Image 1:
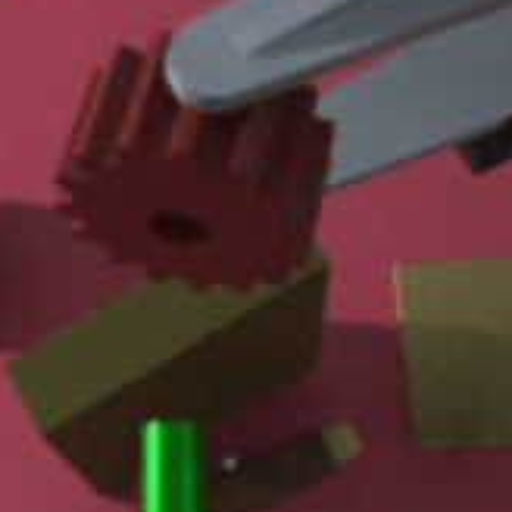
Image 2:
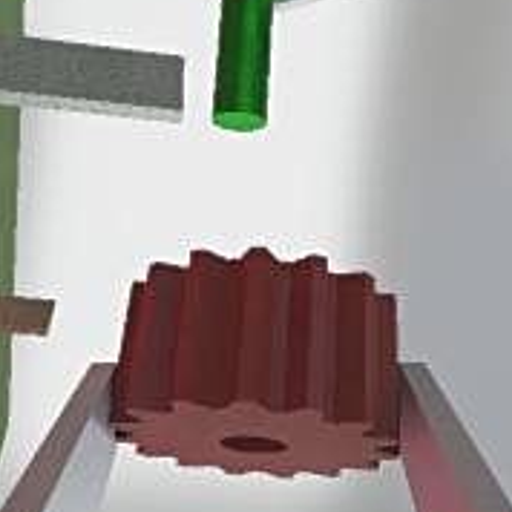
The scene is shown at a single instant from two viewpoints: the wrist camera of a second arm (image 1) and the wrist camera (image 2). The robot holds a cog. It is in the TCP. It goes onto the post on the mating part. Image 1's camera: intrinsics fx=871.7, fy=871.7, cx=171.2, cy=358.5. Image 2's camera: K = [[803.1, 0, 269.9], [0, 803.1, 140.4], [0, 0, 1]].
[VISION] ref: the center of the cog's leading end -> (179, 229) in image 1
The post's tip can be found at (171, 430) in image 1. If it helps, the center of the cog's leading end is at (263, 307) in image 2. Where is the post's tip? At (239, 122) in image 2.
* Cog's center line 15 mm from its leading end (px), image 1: (207, 134)
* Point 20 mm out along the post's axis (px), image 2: (228, 267)
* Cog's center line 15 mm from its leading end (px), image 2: (254, 429)
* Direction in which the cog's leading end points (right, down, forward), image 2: [0.07, -0.82, 0.56]
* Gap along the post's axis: 25 mm
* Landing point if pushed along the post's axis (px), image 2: (273, 122)
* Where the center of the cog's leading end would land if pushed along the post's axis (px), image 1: (180, 420)
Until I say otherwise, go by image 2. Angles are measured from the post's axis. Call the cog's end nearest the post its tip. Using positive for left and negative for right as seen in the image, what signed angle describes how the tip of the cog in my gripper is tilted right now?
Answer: -2°
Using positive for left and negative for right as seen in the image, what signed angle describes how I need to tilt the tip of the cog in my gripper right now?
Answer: 2°
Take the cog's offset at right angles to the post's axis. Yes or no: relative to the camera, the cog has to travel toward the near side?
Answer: No
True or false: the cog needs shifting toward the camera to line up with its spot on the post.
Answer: False
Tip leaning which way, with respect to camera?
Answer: Away from the camera.
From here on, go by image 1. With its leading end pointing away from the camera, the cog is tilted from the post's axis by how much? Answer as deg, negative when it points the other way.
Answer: -2
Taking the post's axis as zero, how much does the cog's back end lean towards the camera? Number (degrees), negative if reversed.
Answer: -2
